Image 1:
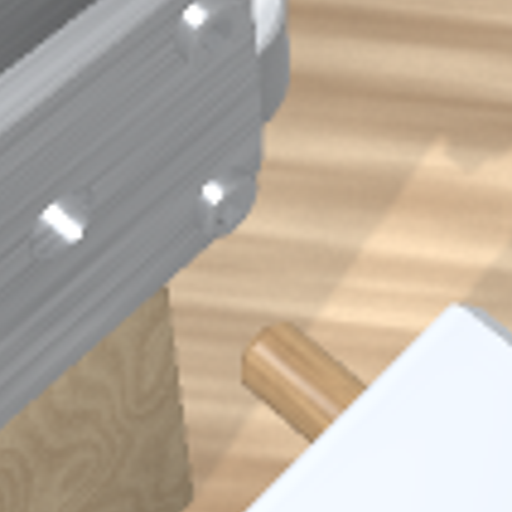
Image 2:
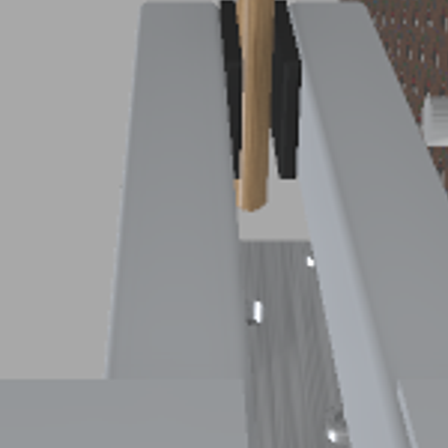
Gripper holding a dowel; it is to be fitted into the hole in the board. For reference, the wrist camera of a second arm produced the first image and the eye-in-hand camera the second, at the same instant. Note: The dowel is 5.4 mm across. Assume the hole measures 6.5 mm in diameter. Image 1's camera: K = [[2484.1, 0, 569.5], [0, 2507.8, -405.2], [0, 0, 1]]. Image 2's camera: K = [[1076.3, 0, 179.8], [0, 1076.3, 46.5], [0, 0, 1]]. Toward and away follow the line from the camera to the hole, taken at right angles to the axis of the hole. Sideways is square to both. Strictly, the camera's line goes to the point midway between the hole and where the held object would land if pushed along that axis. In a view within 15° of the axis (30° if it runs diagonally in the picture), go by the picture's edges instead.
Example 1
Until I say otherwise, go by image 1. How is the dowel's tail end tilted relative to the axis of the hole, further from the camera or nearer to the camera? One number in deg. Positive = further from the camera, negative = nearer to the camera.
0
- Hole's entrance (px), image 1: [61, 224]
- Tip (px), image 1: [259, 346]
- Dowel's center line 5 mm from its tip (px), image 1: [308, 388]
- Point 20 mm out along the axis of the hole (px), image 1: [248, 386]
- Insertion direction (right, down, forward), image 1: [-0.76, -0.45, 0.47]
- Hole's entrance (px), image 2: [247, 312]
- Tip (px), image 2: [249, 205]
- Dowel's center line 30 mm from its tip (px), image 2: [254, 27]
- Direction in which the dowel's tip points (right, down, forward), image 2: [0.00, 0.91, 0.41]
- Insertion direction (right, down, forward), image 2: [0.00, 0.91, 0.41]
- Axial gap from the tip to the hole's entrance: 18.3 mm
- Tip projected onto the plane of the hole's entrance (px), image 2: [246, 301]
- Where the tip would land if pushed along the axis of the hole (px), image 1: [89, 201]
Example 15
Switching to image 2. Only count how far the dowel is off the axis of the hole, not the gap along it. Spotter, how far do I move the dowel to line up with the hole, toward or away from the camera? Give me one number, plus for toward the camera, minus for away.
+2.7 mm
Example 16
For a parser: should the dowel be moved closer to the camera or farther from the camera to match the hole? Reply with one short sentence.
It should be moved closer to the camera.
